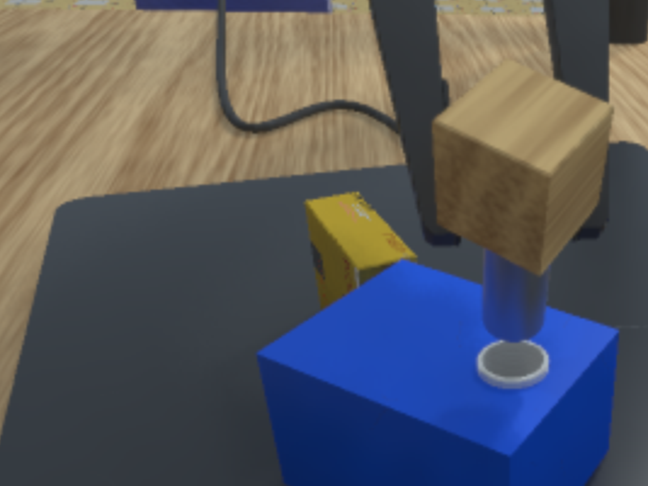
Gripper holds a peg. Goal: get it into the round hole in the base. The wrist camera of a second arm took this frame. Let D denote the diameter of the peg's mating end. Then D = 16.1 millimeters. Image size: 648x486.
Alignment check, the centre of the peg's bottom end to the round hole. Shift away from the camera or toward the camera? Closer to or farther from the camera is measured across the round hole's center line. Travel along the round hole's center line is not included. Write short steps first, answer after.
Lower end at (513, 316), round hole at (513, 359)
Gap along the axis ≈ 15.3 mm
Pushed straight in, it lands at (513, 364)
Its miss has a component of 5.3 px toward the camera
Scale that way ≈ 2.24 px/mm
Offset = 5.3 / 2.24 = 2.4 mm
Final answer: away

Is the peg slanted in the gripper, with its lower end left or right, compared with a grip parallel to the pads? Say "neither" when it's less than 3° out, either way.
neither

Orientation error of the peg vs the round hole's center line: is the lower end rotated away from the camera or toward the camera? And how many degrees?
away, 19°

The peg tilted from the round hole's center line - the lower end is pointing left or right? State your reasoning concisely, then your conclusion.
Lower end at (513, 316)
50 mm back along its center line: (522, 173)
If it were straight, that would be at (514, 131)
The difference has a component of 8.5 px right
At about 4.66 px/mm, that's 8.5 / 4.66 = 1.8 mm
Its tail end leans asin(1.8 / 50) = 2° that way, so its lower end points left
Final answer: left

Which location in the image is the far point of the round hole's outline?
(513, 341)

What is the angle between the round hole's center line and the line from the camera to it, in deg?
53°

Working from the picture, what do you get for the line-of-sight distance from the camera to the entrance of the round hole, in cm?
21.3 cm
